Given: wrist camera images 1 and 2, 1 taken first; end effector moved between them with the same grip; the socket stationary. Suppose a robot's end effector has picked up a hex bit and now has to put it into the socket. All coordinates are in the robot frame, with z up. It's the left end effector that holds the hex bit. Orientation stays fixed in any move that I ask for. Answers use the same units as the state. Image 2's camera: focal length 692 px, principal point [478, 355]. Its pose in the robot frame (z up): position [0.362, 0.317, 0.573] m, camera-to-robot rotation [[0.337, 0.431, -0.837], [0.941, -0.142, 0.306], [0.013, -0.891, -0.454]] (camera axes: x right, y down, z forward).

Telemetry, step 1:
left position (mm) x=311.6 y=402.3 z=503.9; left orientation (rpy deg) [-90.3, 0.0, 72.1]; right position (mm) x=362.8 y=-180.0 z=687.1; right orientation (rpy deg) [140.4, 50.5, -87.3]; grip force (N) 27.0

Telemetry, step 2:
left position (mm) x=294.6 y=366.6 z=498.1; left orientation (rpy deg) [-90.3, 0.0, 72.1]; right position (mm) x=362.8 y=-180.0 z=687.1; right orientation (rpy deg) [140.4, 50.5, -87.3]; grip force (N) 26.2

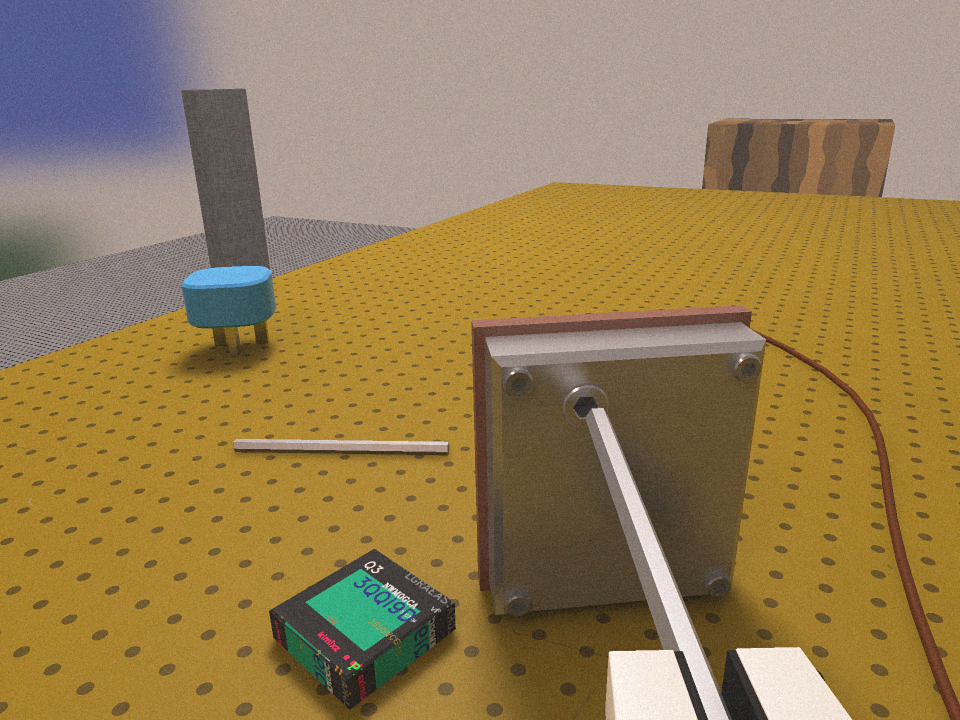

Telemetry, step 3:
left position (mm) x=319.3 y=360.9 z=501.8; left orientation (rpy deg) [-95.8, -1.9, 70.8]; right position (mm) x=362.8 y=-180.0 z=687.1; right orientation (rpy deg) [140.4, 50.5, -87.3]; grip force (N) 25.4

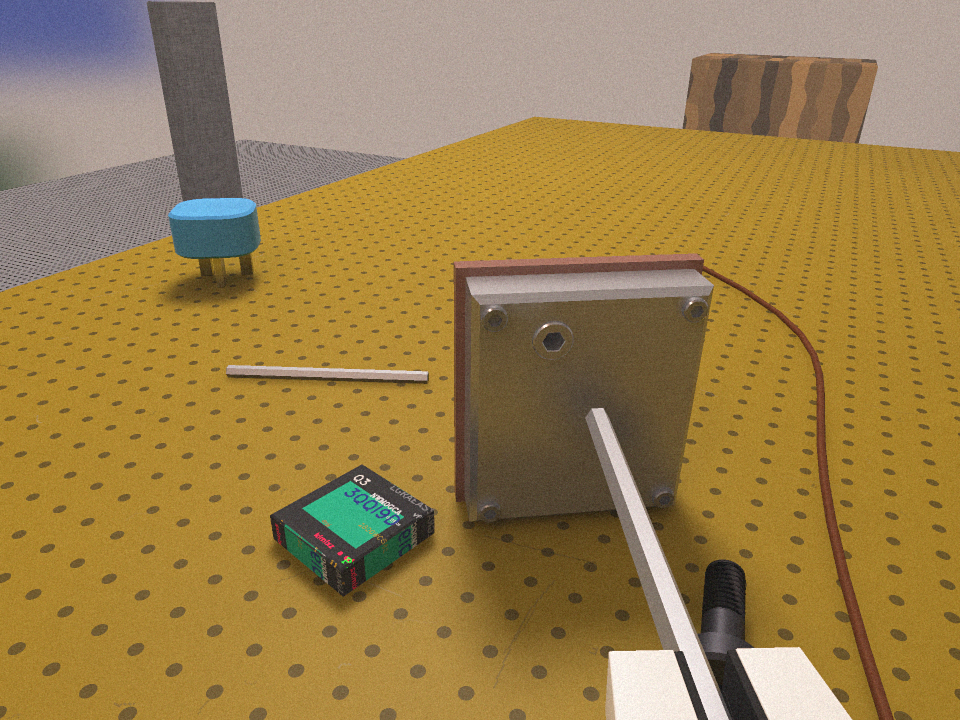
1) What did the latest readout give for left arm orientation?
[-95.8, -1.9, 70.8]
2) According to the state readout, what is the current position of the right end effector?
x=362.8 y=-180.0 z=687.1
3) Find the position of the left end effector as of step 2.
x=294.6 y=366.6 z=498.1
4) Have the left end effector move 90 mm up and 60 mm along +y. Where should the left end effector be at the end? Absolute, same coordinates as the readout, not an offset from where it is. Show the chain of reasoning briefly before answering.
Now at x=319.3 y=360.9 z=501.8
Move by x=0.0 y=60.0 z=90.0
x: 319.3 + 0.0 = 319.3
y: 360.9 + 60.0 = 420.9
z: 501.8 + 90.0 = 591.8
=> x=319.3 y=420.9 z=591.8
